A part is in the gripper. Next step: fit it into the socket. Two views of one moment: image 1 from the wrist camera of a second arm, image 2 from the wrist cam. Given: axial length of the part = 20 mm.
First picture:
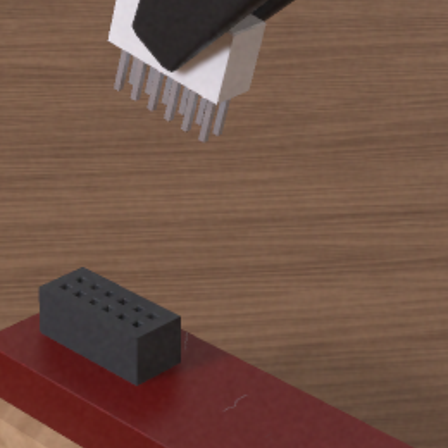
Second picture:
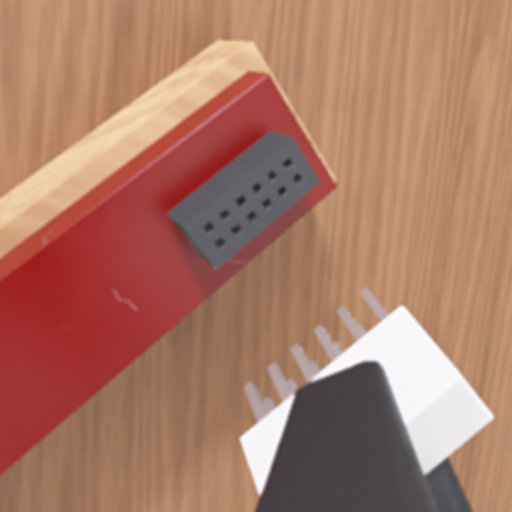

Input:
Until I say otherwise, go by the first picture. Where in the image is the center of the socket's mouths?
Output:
(108, 301)

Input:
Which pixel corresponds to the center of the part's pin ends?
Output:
(167, 110)

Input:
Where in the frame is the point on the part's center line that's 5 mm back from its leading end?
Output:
(173, 83)

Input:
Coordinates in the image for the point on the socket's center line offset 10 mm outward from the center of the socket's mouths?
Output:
(108, 248)

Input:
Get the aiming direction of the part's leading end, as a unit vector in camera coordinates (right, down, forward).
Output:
[-0.22, 0.86, 0.47]

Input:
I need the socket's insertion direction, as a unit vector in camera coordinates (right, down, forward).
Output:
[-0.02, 0.92, 0.38]

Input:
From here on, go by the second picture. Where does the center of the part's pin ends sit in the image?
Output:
(315, 347)

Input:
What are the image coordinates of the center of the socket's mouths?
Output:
(254, 203)

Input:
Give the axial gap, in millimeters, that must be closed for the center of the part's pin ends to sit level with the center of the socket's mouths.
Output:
38 mm

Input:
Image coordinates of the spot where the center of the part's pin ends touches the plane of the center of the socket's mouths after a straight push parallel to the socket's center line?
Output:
(207, 256)

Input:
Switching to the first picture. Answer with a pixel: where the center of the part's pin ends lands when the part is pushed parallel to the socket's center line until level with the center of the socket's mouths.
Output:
(166, 322)

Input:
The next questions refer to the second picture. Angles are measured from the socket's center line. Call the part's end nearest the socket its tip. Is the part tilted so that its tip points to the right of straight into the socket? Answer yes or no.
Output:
yes

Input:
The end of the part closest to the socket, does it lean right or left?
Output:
It leans right.

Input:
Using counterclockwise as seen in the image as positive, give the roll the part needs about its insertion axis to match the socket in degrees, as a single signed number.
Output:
-6

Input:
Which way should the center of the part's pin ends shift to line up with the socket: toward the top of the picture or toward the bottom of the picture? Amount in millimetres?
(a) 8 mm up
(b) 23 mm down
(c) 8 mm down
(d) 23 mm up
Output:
a

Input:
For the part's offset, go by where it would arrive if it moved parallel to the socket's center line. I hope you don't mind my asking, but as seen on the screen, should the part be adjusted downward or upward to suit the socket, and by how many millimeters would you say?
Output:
Upward, 8 mm

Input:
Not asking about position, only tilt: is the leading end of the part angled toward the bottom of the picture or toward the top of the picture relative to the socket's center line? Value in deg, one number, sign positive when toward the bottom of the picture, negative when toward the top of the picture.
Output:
-10

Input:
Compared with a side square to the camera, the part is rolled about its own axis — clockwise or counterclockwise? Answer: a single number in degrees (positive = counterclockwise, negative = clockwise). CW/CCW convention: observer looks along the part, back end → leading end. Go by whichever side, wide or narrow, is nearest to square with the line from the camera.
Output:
10

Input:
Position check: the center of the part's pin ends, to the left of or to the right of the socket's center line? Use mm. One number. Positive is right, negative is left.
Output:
-9

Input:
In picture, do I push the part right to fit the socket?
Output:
Yes

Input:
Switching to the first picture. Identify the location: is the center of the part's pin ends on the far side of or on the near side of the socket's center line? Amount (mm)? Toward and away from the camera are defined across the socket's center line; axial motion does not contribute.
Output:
near side, 7 mm

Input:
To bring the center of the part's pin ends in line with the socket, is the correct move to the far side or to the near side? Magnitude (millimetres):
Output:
far side, 7 mm
